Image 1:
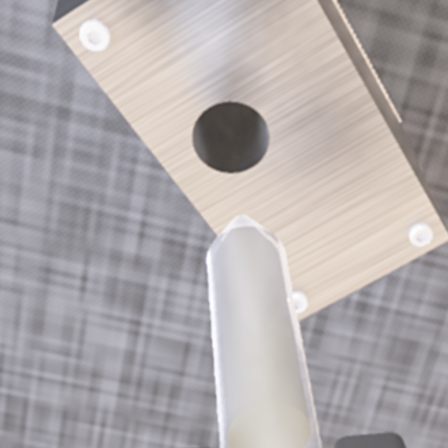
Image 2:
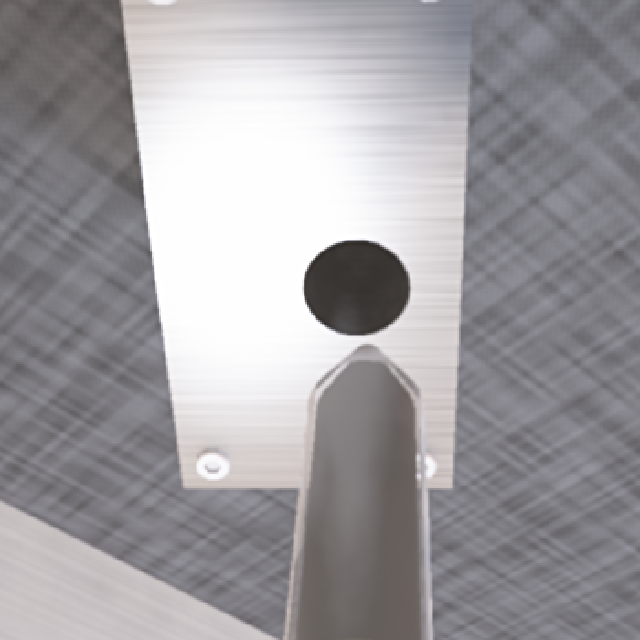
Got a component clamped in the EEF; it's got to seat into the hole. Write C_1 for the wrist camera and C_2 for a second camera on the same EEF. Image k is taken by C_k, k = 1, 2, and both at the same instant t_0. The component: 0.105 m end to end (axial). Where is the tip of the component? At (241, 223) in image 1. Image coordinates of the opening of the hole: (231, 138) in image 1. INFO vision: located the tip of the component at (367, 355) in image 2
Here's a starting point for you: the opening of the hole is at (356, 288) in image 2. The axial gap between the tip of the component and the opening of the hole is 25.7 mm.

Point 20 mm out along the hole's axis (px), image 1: (237, 185)
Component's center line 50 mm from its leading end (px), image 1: (264, 396)
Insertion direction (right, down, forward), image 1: [-0.16, -0.65, 0.74]
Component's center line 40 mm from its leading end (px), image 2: (361, 557)
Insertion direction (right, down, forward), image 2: [0.04, -0.63, 0.78]
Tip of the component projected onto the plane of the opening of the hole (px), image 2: (370, 262)
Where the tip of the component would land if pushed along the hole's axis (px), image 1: (233, 159)
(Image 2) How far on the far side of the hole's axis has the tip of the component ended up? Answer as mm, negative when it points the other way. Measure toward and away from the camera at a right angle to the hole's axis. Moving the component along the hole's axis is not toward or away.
-4
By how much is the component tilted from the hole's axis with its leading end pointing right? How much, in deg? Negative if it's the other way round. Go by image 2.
0
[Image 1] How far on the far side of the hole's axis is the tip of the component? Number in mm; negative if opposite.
5
